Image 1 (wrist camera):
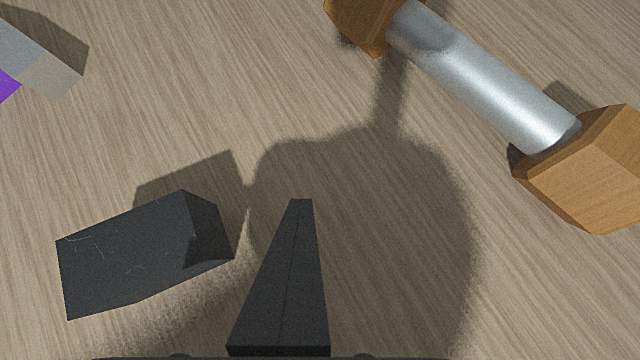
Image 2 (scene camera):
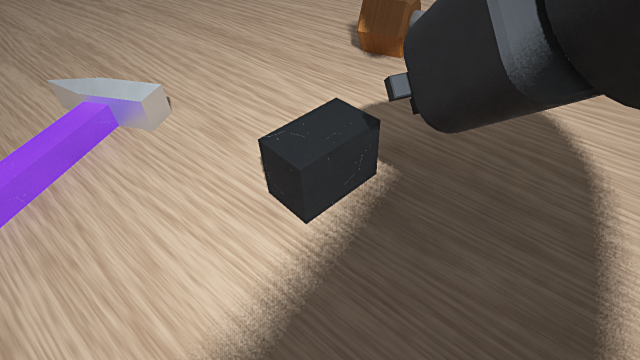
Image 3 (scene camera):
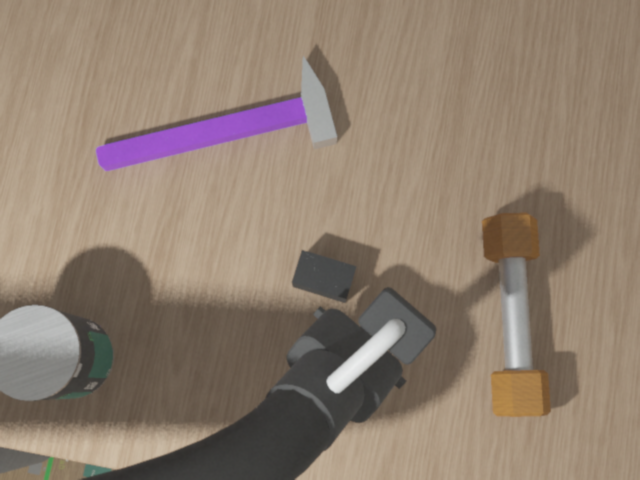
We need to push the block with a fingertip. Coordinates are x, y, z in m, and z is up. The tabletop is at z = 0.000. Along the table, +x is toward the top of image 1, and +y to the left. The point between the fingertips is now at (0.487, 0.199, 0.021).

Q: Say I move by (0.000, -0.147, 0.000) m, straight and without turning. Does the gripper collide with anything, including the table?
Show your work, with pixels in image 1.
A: Path of the gripper's tip: (302, 205) to (630, 204)
Height above the table: 0.021 m to 0.021 m
After 0.110 m, a finger hits the dumbbell at (557, 198).
Answer: Yes.
